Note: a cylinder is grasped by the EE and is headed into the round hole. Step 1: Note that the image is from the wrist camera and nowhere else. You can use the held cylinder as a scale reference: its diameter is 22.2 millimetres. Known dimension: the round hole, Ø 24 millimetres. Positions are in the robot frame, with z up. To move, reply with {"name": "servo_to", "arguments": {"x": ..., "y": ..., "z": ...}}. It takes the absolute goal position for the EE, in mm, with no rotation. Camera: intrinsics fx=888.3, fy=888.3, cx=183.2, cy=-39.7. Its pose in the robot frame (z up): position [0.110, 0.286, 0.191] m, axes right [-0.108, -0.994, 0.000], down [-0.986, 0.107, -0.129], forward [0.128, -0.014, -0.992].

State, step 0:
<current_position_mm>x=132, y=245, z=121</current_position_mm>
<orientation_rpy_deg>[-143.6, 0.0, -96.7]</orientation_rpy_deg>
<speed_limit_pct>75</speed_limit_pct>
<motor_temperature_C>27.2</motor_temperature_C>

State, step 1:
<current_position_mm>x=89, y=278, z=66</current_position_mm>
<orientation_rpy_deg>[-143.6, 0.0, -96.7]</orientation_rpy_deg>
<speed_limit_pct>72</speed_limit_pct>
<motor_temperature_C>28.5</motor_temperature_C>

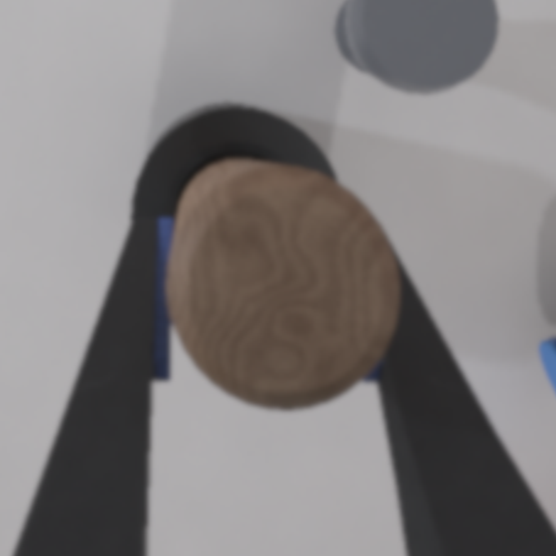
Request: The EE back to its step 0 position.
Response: {"name": "servo_to", "arguments": {"x": 132, "y": 245, "z": 121}}
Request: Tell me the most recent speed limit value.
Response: 72%
